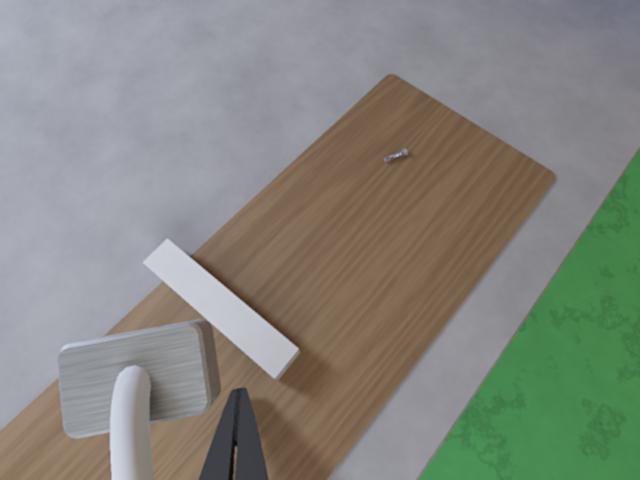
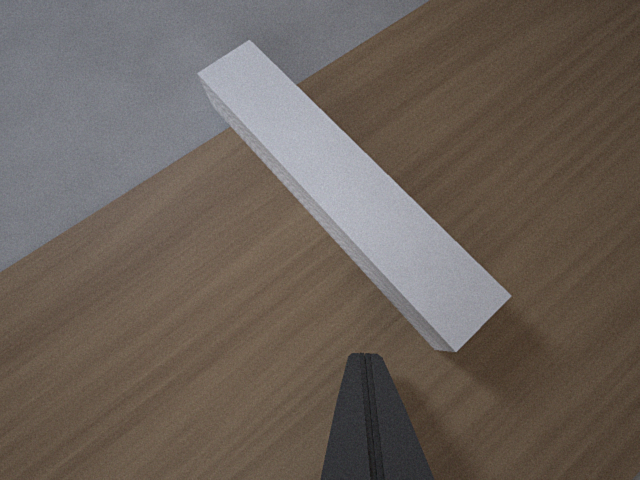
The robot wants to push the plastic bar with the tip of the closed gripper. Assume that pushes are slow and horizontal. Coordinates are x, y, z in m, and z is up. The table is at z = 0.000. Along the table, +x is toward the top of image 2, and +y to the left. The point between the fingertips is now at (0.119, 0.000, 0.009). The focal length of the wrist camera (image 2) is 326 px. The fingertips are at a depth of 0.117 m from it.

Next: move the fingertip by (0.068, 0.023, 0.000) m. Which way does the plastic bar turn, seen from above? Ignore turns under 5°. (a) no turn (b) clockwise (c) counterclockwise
a

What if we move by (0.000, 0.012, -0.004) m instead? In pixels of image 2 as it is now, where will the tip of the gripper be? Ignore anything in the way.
(329, 356)

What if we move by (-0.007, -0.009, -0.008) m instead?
(386, 377)
